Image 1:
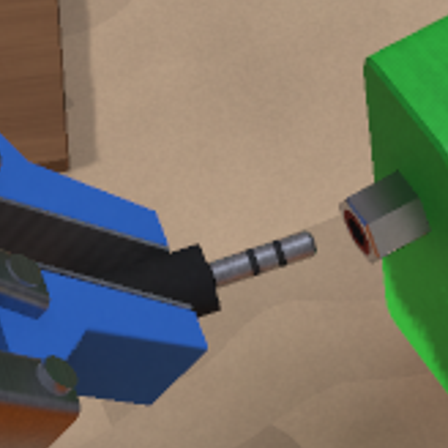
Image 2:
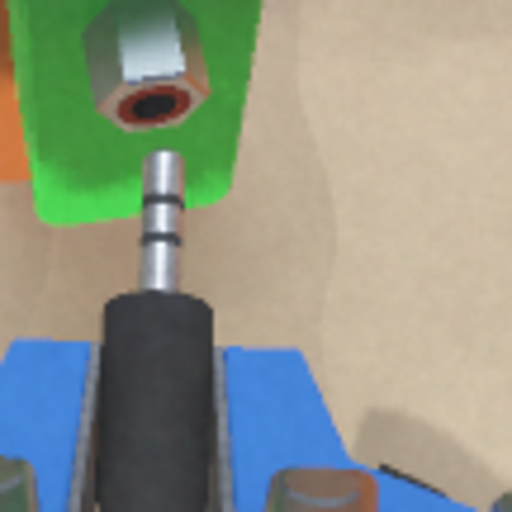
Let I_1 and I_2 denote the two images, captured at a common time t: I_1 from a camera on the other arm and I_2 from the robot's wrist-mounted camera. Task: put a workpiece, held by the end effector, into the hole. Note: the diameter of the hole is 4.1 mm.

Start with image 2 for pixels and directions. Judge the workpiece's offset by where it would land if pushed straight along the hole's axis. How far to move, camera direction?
2.4 mm away from the camera.
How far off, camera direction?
2.4 mm too close to the camera.
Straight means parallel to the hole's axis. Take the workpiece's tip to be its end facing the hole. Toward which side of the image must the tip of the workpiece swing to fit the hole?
Left
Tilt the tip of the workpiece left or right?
Left
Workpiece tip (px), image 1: [313, 242]
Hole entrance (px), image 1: [357, 232]
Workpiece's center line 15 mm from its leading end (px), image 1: [201, 279]
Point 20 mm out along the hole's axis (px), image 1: [222, 304]
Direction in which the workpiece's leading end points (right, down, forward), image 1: [0.94, -0.32, 0.13]
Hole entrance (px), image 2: [153, 105]
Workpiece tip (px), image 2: [164, 156]
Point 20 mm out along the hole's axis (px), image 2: [195, 317]
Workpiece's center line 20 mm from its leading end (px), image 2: [155, 381]
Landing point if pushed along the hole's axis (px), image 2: [151, 92]
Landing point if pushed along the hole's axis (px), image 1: [354, 220]
